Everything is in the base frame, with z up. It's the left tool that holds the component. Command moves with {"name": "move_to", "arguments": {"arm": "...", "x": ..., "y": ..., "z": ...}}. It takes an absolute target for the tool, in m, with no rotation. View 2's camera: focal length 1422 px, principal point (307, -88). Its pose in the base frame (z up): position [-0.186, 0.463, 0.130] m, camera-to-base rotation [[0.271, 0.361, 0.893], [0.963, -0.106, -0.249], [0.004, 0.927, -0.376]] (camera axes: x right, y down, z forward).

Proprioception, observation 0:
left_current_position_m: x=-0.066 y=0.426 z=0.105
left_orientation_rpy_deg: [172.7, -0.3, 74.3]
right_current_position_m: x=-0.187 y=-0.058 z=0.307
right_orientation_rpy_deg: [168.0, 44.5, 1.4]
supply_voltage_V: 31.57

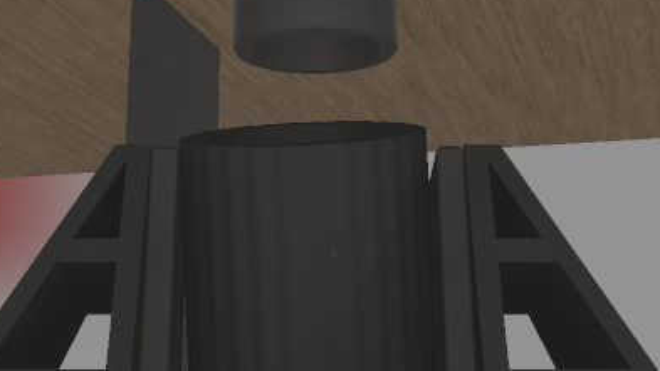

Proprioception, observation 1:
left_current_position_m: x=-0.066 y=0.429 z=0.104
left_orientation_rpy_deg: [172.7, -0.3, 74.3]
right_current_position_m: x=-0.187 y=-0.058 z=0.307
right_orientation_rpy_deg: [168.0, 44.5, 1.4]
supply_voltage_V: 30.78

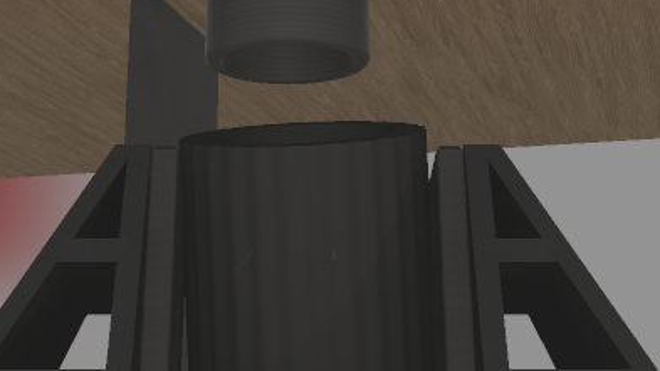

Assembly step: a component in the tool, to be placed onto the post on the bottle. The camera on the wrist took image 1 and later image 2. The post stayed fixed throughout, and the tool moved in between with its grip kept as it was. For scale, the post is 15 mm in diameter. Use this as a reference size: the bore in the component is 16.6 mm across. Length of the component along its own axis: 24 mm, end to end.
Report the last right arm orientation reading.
[168.0, 44.5, 1.4]

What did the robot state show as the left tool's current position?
x=-0.066 y=0.429 z=0.104
